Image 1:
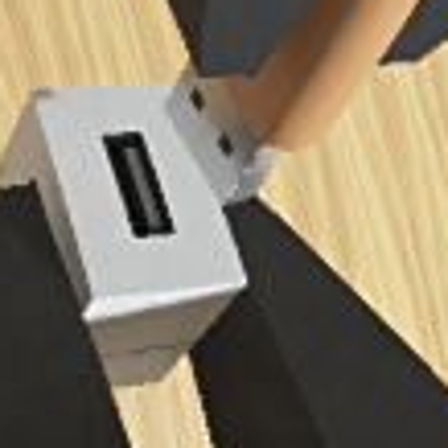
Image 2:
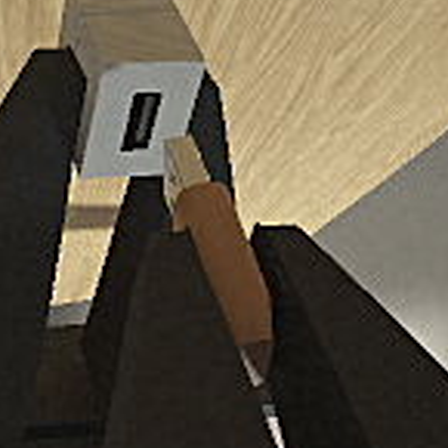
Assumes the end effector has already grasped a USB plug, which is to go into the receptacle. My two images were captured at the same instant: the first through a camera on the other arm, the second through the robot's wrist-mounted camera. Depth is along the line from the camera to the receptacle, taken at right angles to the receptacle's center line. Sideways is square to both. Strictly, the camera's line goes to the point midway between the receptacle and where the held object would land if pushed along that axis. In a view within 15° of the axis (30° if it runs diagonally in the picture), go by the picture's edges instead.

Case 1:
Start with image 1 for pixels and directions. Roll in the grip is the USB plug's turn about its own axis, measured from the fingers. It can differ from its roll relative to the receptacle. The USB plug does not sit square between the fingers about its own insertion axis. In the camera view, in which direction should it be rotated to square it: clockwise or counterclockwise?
Clockwise
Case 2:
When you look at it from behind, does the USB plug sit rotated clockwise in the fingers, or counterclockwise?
counterclockwise
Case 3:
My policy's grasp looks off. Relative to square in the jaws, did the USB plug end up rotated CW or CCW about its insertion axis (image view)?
CCW
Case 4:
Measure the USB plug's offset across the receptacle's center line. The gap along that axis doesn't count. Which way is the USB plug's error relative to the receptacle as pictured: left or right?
Right
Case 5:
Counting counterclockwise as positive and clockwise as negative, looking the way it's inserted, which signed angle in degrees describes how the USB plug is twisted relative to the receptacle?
12°
